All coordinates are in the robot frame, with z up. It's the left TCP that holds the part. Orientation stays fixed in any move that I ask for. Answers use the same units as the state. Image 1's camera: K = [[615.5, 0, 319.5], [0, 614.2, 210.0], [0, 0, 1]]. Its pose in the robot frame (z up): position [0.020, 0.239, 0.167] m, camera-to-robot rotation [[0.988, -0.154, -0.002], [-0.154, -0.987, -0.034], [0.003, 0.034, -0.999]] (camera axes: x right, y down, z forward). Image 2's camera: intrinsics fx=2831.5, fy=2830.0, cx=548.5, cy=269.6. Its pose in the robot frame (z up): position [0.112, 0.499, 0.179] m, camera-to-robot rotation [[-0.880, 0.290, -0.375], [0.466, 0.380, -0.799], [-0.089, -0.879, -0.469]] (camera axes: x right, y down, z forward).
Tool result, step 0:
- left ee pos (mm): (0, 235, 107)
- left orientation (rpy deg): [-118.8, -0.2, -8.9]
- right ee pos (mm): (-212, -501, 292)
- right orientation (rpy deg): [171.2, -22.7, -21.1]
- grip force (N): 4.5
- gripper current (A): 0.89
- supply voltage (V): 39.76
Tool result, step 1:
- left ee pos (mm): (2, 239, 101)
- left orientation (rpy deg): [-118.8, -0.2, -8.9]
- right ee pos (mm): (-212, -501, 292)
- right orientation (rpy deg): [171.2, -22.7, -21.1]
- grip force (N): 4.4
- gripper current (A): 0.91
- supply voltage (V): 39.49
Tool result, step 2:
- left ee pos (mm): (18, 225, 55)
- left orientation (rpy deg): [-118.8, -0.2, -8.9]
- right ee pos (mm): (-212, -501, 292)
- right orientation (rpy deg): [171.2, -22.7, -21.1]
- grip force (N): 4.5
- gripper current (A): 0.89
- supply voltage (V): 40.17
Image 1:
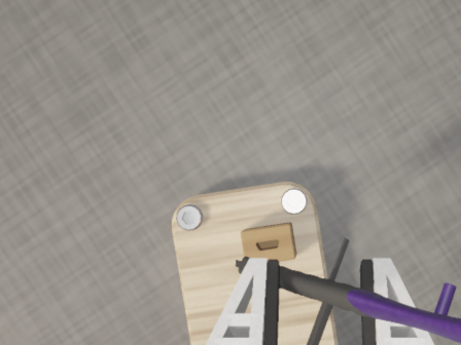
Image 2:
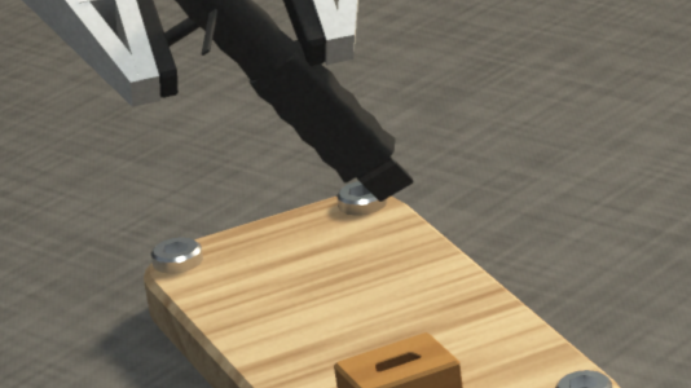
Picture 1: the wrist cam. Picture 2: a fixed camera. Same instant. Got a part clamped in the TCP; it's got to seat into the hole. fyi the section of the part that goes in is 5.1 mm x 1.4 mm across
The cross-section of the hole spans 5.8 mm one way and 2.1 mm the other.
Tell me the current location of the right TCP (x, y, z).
(-212, -501, 292)

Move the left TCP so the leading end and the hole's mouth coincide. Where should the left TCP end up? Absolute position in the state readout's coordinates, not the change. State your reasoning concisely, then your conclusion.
Now at (18, 225, 55)
Move by (4, 2, -21)
x: 18 + 4 = 22
y: 225 + 2 = 227
z: 55 - 21 = 34
Answer: (22, 227, 34)
